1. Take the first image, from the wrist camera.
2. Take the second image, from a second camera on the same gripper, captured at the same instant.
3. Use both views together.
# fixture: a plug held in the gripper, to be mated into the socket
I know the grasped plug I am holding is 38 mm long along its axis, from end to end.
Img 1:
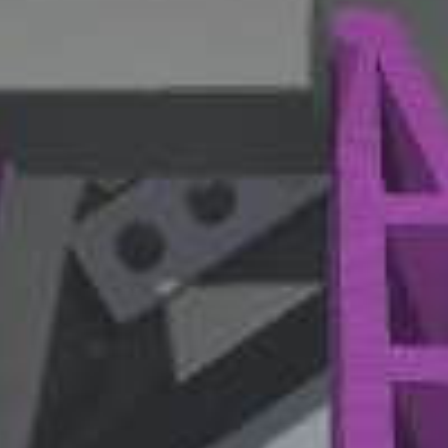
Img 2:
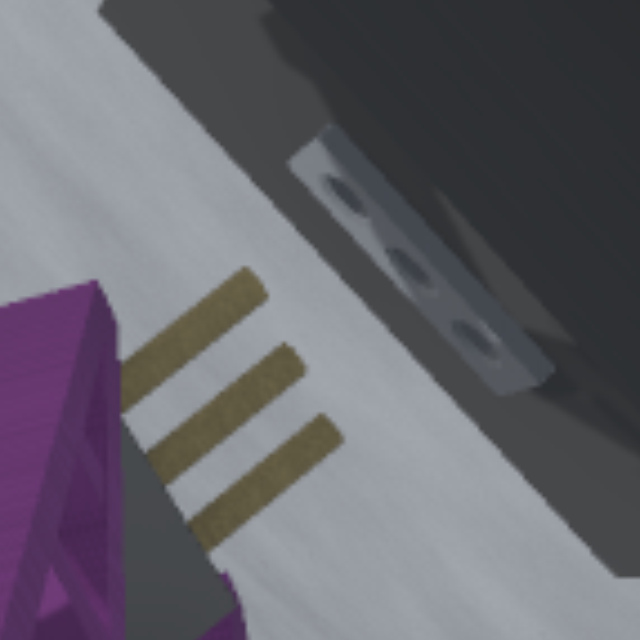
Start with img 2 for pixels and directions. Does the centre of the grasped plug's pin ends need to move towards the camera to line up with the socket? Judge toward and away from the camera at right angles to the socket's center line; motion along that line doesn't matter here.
no
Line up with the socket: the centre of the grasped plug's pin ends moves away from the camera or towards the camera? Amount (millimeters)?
2 mm away
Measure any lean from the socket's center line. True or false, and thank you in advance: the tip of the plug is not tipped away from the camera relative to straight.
False
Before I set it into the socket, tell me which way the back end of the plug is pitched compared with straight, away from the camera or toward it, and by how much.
Toward the camera by 1.8°
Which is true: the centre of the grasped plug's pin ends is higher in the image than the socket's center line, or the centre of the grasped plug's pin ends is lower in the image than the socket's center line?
higher
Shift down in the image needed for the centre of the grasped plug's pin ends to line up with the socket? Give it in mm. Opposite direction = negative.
2
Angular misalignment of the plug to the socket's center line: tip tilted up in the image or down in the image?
down
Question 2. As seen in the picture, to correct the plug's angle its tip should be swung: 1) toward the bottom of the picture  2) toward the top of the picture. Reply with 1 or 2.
2
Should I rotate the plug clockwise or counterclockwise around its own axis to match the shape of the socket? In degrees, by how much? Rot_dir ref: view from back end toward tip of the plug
33.3° counterclockwise
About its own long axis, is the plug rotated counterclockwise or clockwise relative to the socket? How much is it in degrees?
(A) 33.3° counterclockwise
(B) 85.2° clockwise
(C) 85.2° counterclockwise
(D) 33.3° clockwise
D
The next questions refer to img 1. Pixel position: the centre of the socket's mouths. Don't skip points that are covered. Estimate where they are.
(208, 199)
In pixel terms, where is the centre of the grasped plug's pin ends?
(202, 172)
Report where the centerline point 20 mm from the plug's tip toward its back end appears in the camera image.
(170, 106)
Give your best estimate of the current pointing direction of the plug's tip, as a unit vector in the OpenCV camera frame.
[0.08, 0.26, 0.96]
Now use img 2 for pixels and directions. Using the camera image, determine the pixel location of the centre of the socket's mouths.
(410, 272)
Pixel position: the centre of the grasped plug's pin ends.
(294, 358)
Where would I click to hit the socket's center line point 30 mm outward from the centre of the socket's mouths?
(148, 525)
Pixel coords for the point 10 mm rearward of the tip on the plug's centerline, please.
(199, 435)
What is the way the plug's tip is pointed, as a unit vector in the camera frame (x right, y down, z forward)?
[0.76, -0.63, 0.17]
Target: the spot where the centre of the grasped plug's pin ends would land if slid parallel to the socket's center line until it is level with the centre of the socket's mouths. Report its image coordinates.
(402, 254)
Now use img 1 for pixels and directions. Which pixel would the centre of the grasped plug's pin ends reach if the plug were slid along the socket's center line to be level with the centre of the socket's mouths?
(231, 203)
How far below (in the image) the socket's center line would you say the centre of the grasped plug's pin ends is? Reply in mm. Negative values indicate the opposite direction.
0
